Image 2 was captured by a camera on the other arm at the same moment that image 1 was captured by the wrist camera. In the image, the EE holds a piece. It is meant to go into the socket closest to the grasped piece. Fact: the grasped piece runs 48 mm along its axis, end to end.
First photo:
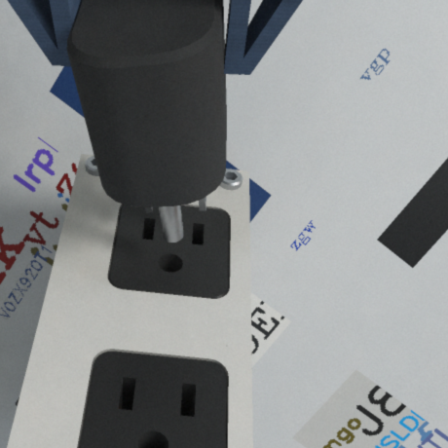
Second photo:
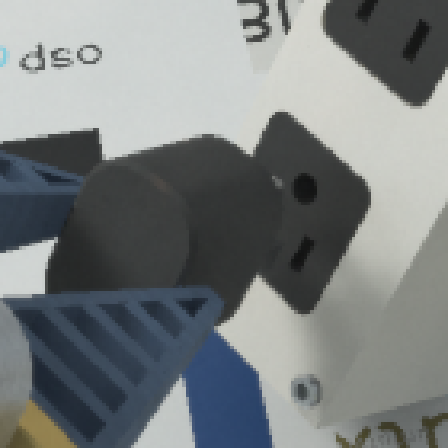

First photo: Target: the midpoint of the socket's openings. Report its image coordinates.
(172, 245)
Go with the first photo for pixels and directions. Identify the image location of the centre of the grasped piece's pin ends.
(175, 218)
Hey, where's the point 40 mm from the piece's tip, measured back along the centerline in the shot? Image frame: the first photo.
(152, 49)
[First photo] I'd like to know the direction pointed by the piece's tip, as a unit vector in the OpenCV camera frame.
[0.13, 0.56, 0.82]
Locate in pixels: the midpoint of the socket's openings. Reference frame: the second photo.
(291, 213)
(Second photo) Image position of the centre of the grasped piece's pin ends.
(261, 213)
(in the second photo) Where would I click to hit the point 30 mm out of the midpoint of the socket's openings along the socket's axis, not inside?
(187, 226)
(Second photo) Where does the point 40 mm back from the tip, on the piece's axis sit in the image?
(142, 255)
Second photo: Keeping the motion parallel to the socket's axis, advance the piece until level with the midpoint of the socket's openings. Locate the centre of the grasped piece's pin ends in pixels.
(293, 209)
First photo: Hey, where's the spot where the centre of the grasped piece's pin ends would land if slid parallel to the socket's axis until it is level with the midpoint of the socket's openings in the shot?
(171, 248)
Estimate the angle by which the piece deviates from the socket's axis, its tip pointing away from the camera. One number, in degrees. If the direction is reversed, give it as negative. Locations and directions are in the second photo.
8
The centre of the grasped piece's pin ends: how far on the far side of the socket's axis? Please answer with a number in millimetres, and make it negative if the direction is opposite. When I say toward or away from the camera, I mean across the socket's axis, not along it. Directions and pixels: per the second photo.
-0.6
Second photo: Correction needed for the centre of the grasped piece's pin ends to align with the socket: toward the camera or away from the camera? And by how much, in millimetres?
away, 0.6 mm
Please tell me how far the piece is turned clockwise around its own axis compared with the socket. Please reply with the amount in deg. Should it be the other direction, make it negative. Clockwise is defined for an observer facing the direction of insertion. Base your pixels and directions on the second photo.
0
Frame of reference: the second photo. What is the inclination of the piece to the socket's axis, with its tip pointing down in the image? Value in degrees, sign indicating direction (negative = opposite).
-7
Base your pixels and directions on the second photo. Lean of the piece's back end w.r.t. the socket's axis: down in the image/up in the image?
down
